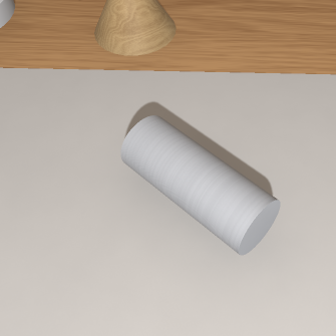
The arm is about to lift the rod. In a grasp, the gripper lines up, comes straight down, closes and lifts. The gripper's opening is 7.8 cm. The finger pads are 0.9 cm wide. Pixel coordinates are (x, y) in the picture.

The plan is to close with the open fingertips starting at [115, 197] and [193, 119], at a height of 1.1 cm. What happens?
It's held firmly, and lifts cleanly.
